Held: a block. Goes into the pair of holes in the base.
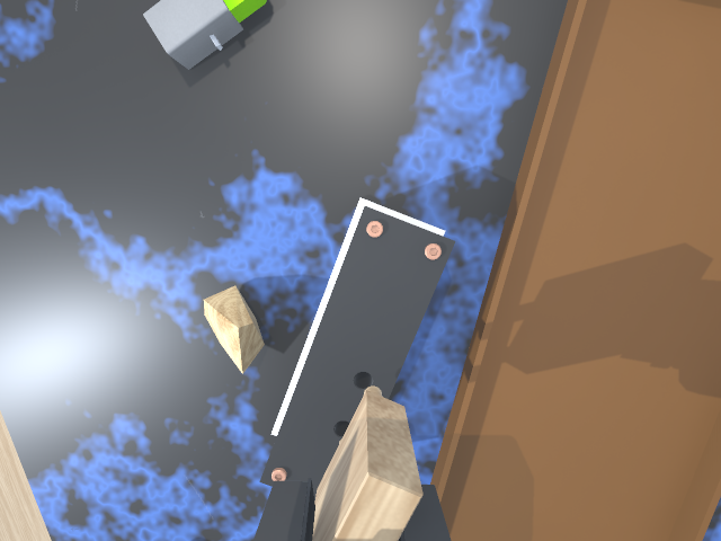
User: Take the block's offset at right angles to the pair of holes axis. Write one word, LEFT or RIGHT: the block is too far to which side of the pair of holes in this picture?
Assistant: RIGHT
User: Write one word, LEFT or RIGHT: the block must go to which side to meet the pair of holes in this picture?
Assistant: LEFT
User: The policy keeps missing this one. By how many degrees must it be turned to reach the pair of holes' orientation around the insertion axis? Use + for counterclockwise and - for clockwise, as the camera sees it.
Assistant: 4°
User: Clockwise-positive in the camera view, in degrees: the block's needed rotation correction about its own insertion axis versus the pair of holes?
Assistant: -4°
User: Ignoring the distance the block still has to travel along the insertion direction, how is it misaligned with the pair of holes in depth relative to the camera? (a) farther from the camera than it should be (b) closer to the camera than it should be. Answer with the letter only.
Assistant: a
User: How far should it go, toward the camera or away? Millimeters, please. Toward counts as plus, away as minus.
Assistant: +0.7 mm
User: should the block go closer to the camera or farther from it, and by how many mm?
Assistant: closer to the camera, 0.7 mm
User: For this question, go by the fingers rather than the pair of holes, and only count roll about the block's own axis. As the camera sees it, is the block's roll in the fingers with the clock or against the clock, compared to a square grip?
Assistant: with the clock
